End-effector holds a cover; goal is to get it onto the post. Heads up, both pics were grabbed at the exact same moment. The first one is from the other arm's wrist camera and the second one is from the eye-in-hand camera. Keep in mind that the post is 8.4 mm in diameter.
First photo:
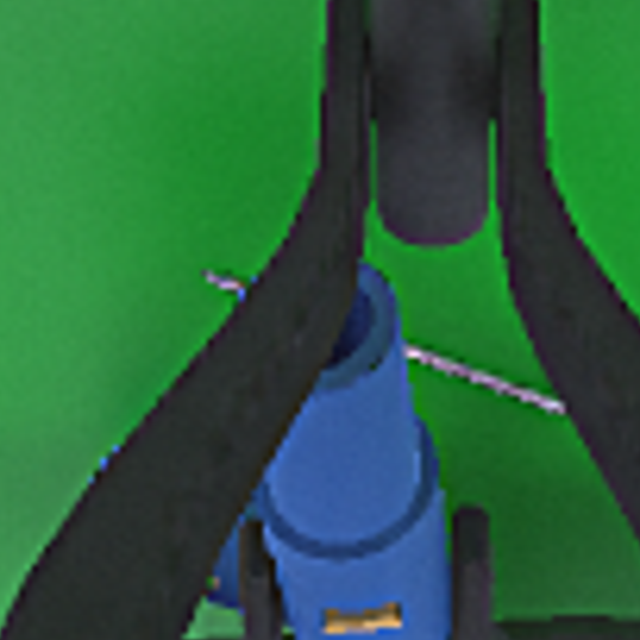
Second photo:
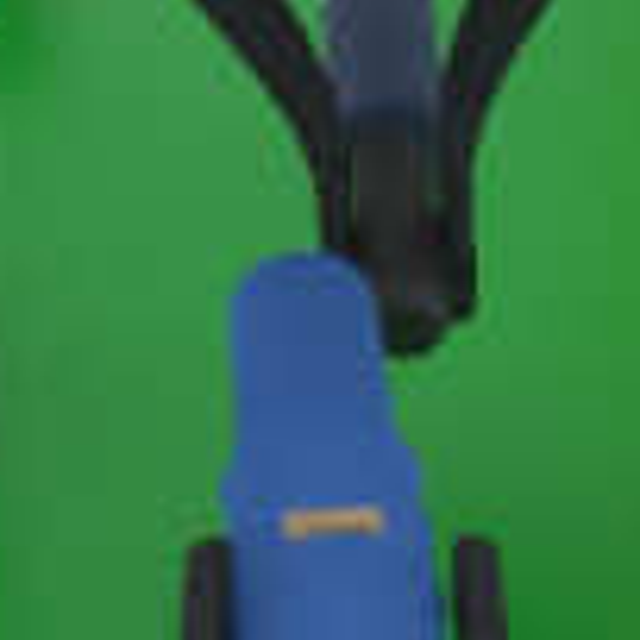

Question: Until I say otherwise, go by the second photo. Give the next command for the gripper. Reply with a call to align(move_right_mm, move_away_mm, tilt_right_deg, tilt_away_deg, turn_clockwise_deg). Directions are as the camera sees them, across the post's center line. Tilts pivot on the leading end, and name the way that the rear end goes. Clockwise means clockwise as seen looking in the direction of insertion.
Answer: align(8.9, 5.9, -4, -2, 0)
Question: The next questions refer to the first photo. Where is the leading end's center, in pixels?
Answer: (313, 319)
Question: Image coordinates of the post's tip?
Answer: (432, 214)
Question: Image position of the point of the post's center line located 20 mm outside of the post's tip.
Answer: (432, 371)
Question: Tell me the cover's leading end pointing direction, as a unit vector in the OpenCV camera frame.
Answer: [-0.06, -0.70, -0.71]
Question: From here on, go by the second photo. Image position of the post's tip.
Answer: (404, 332)
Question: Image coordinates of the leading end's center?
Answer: (301, 309)
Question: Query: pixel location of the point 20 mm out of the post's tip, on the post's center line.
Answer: (416, 481)
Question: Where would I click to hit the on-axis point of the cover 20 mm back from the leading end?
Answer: (320, 470)
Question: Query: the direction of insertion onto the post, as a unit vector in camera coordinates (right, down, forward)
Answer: [-0.03, -0.69, 0.72]
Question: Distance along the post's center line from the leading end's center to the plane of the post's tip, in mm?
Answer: 4.1 mm
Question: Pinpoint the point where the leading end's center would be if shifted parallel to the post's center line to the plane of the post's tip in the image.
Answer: (301, 281)
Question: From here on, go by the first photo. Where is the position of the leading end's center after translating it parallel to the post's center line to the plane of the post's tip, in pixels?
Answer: (310, 284)
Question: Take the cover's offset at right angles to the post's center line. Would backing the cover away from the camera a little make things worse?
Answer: No
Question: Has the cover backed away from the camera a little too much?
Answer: No
